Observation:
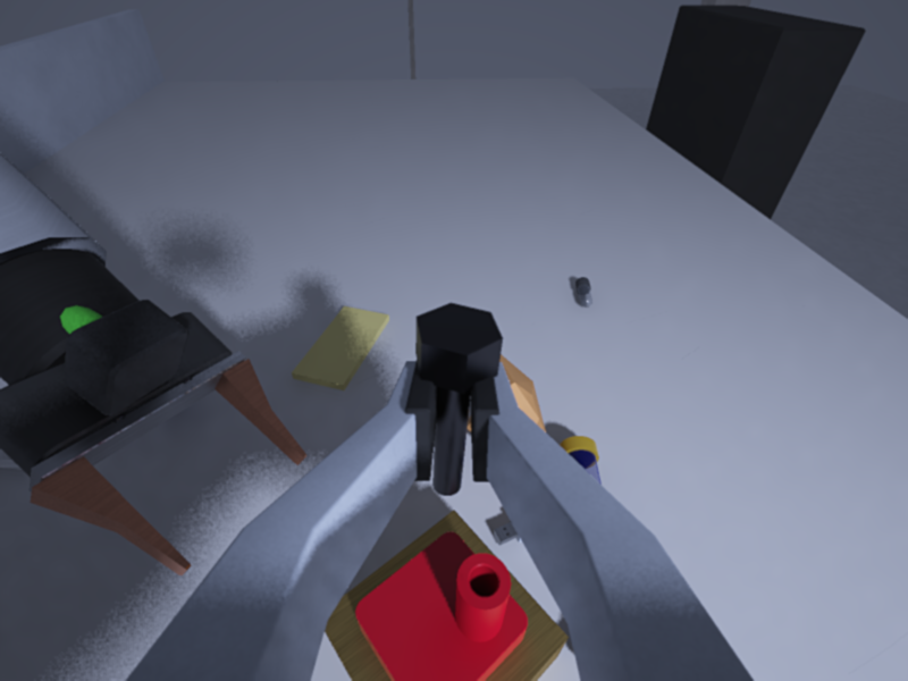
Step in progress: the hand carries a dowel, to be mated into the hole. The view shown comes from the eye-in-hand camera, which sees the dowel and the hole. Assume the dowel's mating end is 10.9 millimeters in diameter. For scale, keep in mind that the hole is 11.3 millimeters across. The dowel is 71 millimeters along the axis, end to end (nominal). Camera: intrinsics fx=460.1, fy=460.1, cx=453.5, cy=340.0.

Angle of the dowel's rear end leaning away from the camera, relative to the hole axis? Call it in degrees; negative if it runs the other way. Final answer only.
5
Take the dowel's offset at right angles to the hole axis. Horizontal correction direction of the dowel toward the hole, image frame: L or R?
R
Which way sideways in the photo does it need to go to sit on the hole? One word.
right
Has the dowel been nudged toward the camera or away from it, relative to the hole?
Away from it
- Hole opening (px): [484, 580]
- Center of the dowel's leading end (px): [447, 483]
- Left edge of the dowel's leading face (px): [432, 482]
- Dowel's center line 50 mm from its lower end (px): [454, 382]
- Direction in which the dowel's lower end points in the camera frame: [-0.05, 0.81, 0.59]
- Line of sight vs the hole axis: 22 degrees
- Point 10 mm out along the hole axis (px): [485, 569]
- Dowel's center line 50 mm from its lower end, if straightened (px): [448, 392]
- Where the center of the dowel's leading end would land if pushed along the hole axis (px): [446, 527]
